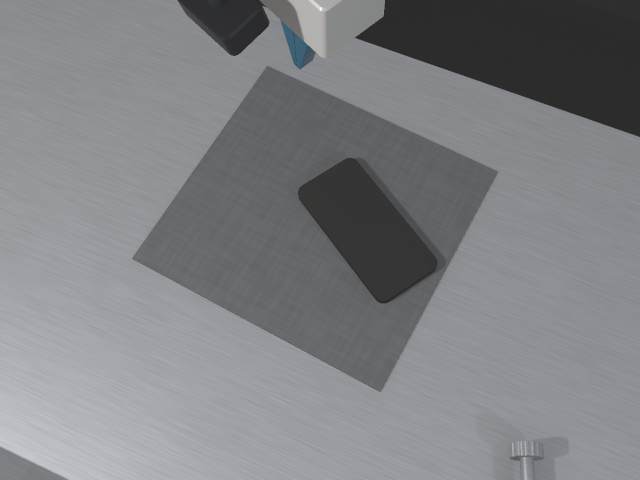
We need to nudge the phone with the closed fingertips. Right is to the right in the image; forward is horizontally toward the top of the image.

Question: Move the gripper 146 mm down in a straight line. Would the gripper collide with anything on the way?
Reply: No
